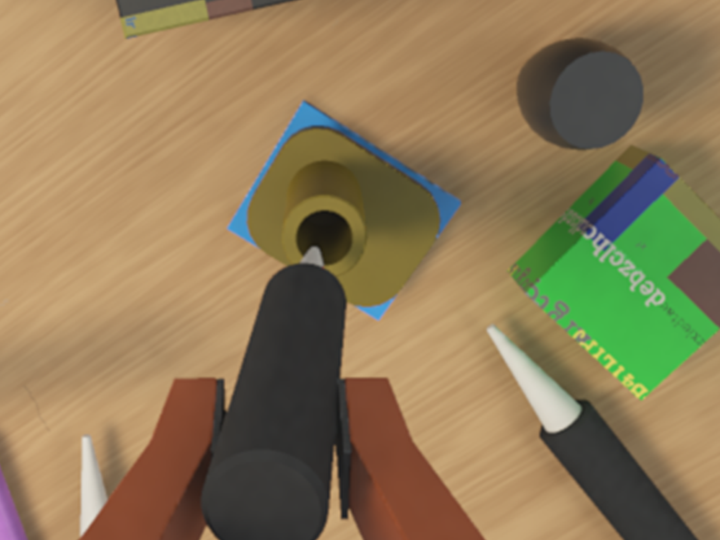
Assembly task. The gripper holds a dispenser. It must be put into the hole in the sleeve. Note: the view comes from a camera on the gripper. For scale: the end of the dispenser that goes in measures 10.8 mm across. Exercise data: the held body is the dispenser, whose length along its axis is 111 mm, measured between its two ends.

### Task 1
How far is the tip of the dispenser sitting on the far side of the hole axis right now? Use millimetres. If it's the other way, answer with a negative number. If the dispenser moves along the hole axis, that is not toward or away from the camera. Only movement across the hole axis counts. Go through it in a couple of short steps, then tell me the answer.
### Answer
Tip at [314, 251], hole at [324, 238]
Gap along the axis ≈ 0.2 mm
Pushed straight in, it lands at [314, 251]
Its miss has a component of 13.1 px farther from the camera
Scale that way ≈ 4.49 px/mm
Offset = 13.1 / 4.49 = 2.9 mm
So: +2.9
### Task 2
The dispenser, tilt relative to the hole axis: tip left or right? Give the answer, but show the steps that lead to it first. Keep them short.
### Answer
Tip at [314, 251]
50 mm back along its center line: [298, 333]
If it were straight, that would be at [312, 333]
The difference has a component of 14.0 px left
At about 5.69 px/mm, that's 14.0 / 5.69 = 2.5 mm
Its rear end leans asin(2.5 / 50) = 3° that way, so its tip points right
So: Right
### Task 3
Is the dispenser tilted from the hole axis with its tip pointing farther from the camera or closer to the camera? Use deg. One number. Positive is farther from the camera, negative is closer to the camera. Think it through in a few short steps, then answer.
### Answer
Tip at [314, 251]
50 mm back along its center line: [298, 333]
If it were straight, that would be at [312, 333]
The difference has a component of 0.1 px closer to the camera
At about 5.34 px/mm, that's 0.1 / 5.34 = 0.0 mm
Its rear end leans asin(0.0 / 50) = 0° that way
So: 0
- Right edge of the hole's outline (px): [352, 238]
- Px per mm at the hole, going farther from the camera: 4.5
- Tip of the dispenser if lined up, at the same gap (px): [324, 238]
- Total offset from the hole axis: 3.6 mm
